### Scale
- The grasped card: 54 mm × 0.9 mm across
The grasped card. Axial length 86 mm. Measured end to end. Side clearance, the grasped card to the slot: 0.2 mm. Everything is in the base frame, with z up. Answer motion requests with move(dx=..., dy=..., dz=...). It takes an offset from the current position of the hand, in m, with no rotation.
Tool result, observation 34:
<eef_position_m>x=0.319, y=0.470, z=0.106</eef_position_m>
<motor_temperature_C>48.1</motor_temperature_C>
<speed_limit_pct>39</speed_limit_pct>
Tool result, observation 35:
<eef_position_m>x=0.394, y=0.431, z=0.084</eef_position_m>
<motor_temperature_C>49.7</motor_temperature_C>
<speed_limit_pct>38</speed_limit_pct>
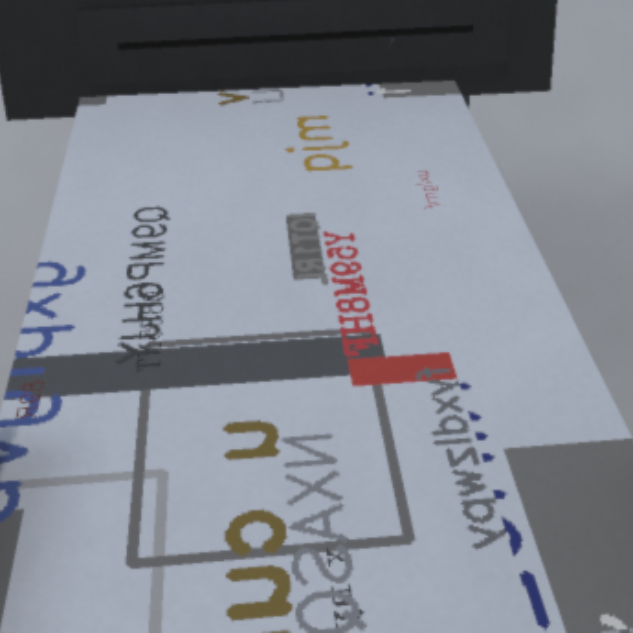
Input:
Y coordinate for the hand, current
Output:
0.431
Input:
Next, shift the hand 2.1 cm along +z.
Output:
move(dx=0.000, dy=0.000, dz=0.021)
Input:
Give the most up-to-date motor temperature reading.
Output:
49.7 C
